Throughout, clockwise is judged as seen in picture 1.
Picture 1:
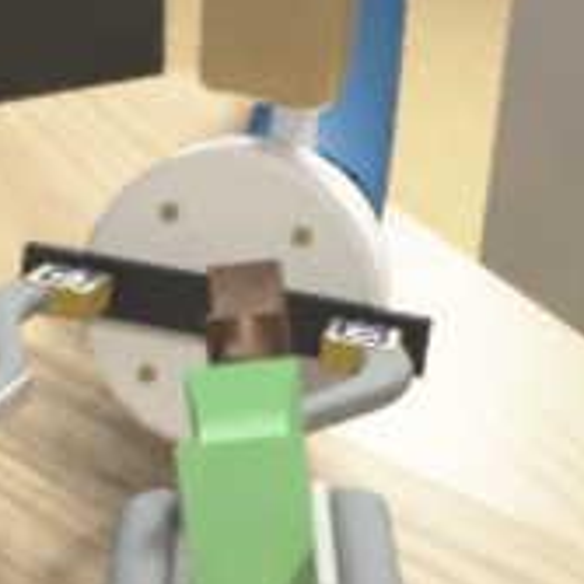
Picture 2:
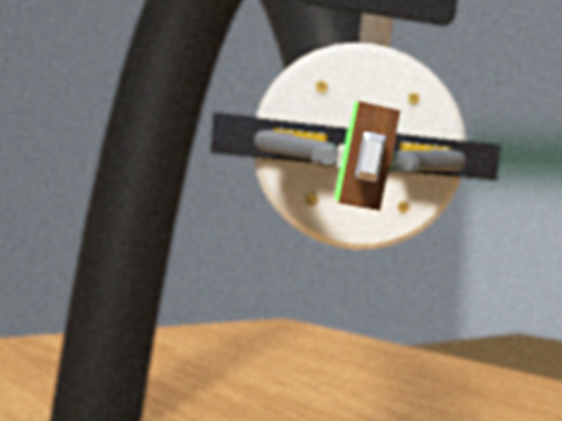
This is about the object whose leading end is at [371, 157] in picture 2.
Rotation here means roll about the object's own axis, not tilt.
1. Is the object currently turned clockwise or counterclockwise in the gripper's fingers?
Counterclockwise

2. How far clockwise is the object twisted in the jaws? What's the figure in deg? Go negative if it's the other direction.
-6.0
